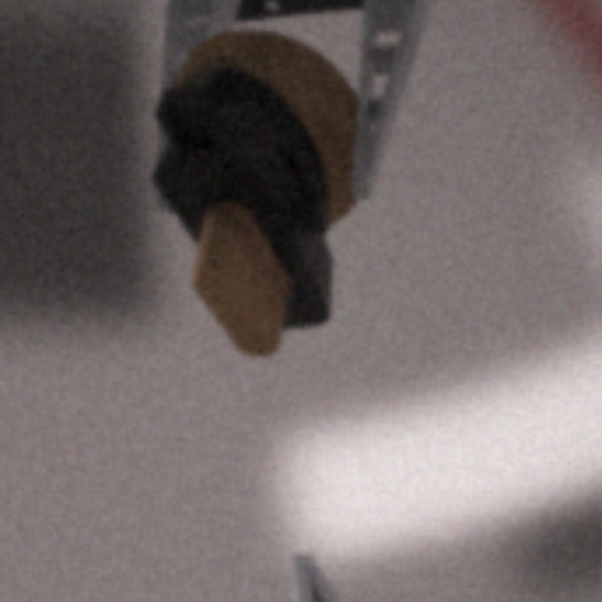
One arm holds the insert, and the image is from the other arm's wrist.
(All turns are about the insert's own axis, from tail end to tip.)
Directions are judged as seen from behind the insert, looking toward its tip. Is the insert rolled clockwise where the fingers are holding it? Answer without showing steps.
yes
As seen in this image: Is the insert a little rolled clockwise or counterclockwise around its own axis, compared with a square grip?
counterclockwise
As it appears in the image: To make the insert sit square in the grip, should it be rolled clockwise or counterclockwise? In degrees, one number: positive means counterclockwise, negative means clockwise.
-8
